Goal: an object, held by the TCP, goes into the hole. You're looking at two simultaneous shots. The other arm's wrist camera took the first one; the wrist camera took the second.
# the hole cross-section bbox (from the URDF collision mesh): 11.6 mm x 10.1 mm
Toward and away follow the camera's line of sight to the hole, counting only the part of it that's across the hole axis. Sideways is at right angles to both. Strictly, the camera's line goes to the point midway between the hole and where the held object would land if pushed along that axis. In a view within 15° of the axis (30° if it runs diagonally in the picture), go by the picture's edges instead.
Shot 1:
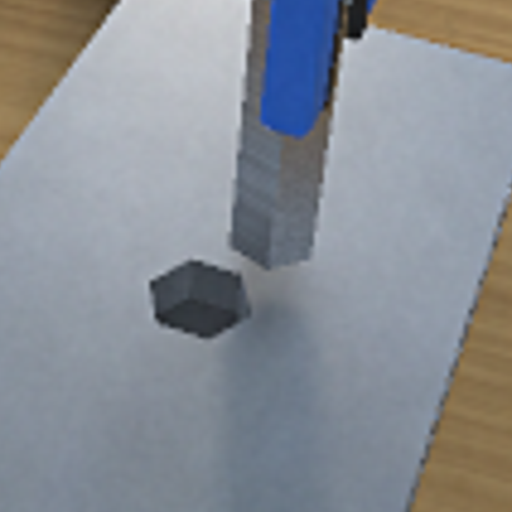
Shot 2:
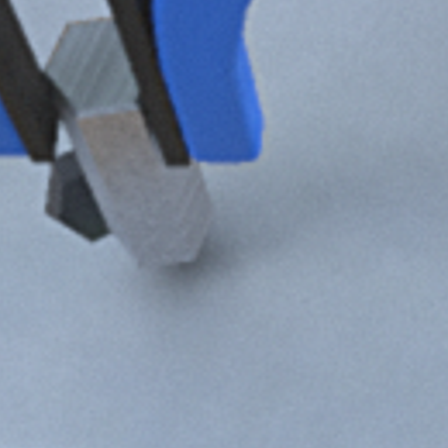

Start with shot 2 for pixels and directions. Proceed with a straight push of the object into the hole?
Not yet. Roll the object 18 deg counterclockwise, as seen from its upper end. Move the object 4.4 mm left and 8.0 mm away from the camera. Then push it straight in.
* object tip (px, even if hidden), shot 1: [272, 239]
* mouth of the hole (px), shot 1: [200, 298]
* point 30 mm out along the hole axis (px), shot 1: [216, 77]
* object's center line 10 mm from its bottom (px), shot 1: [281, 170]
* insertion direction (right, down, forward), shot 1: [-0.06, 0.73, 0.68]
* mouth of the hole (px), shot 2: [98, 187]
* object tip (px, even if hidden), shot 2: [163, 223]
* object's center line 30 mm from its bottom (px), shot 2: [109, 83]
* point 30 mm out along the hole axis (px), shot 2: [37, 46]
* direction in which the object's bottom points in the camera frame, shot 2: [0.06, 0.41, 0.91]
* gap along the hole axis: 4.1 mm
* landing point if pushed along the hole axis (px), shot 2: [169, 239]
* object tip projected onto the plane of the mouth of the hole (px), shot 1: [269, 265]
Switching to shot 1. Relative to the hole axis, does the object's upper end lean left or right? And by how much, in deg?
0 deg
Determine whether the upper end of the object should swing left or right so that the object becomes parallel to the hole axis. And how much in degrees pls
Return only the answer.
0 deg
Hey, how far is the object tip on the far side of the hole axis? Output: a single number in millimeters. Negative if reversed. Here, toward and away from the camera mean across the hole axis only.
5.8
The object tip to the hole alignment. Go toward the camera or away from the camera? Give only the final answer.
toward
